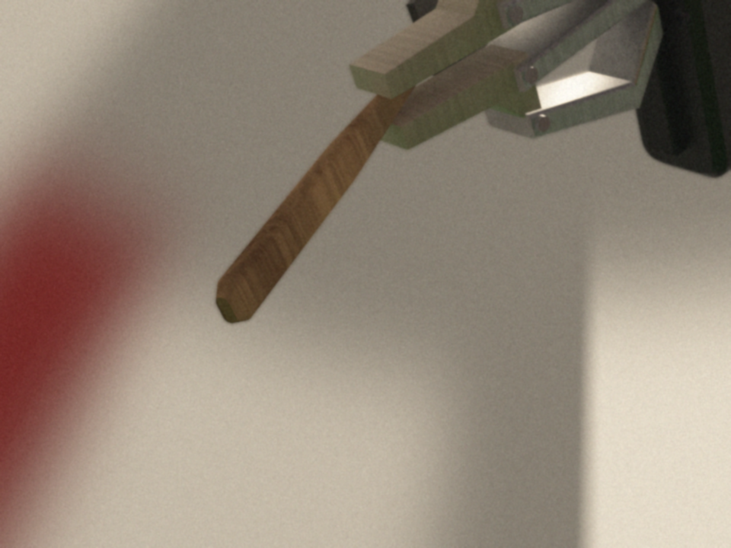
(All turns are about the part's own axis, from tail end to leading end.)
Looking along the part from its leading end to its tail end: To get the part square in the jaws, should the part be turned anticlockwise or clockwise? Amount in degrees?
Clockwise, 5°
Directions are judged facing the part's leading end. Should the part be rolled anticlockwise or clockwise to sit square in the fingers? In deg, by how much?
Clockwise, 5°
